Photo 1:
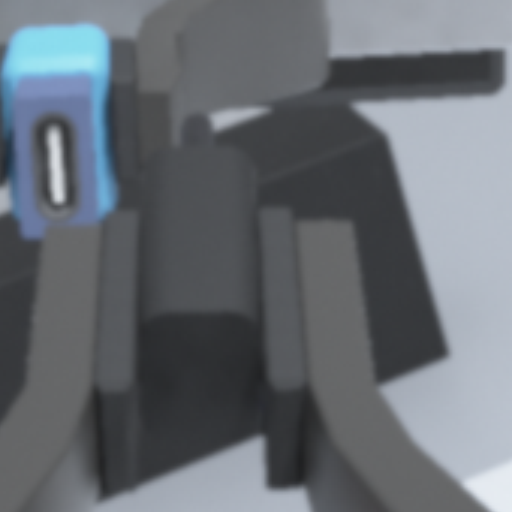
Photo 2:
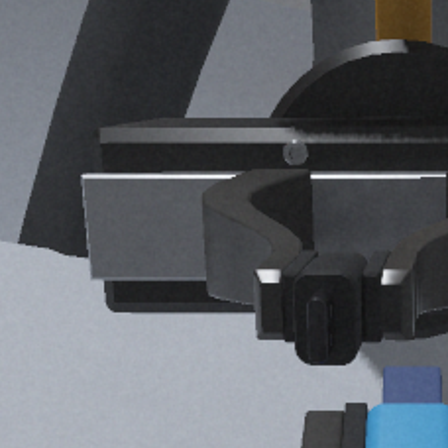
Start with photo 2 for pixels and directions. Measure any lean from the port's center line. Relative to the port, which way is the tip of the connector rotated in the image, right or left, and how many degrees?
Left, 5 degrees
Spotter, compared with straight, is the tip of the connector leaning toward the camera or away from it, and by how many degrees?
Toward the camera, 20°
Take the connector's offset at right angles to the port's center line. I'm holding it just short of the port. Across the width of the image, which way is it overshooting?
To the left.
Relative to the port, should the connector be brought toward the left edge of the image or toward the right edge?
It should be brought toward the right edge.
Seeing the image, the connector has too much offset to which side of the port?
The left
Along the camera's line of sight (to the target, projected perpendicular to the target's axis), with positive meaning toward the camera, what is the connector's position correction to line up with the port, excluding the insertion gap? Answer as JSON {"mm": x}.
{"mm": -3}
